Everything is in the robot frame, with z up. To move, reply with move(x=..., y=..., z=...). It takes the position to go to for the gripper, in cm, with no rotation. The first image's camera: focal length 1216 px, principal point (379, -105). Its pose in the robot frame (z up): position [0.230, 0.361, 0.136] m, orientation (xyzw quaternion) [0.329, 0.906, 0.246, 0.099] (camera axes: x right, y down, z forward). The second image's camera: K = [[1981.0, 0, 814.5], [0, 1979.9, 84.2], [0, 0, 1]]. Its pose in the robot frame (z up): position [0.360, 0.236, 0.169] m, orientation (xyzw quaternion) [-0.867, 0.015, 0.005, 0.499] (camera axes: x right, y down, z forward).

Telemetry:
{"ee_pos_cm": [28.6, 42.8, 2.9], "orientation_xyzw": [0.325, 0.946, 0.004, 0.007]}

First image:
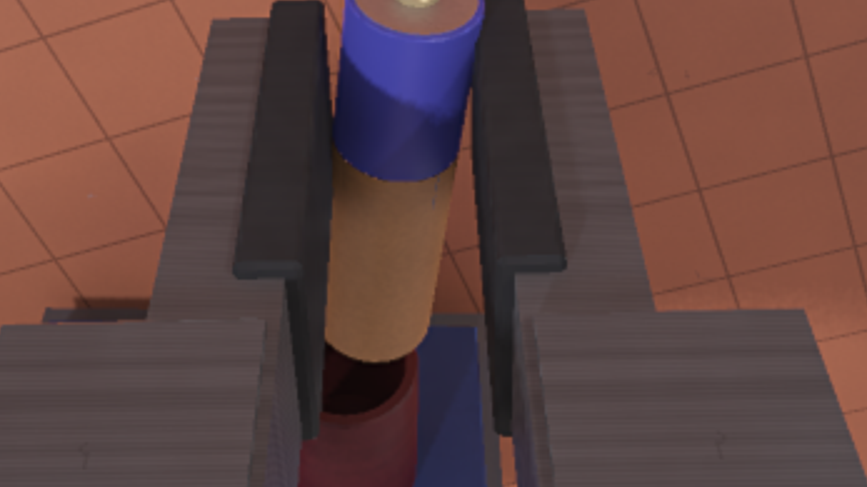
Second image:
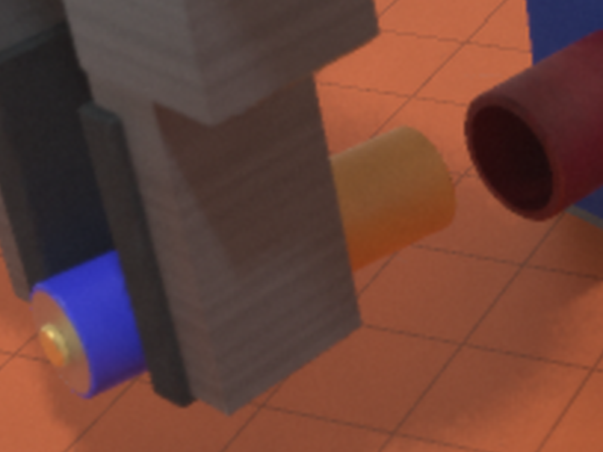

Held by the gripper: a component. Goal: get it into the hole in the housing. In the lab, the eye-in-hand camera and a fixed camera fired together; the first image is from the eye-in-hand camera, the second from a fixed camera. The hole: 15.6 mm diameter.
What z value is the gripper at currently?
2.9 cm
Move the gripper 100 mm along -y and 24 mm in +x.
move(x=31.0, y=32.8, z=2.9)
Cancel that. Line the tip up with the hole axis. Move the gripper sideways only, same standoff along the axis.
move(x=28.9, y=42.6, z=2.7)
